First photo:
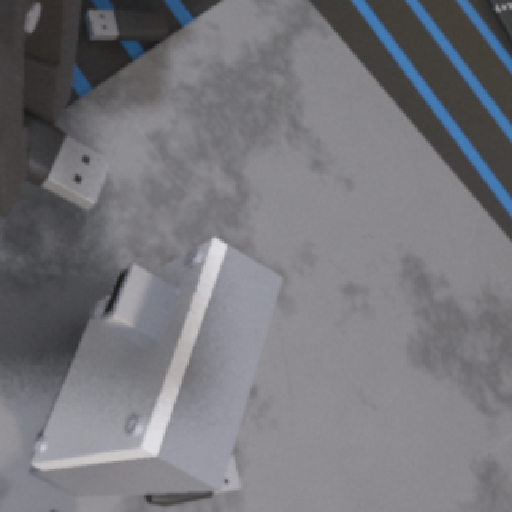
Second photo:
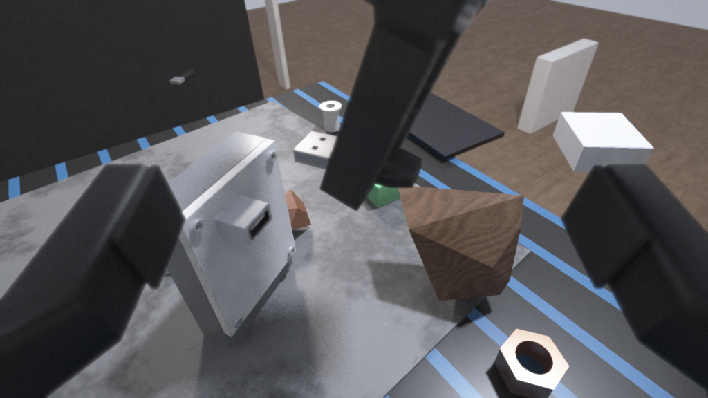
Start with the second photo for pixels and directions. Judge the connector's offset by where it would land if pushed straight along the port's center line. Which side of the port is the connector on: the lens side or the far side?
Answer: the lens side
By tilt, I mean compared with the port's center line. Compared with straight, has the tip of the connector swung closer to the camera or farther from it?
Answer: closer
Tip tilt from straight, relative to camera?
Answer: 2° toward the camera.
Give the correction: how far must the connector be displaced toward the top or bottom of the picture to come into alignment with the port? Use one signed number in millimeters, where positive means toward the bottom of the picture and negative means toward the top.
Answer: +30.8 mm
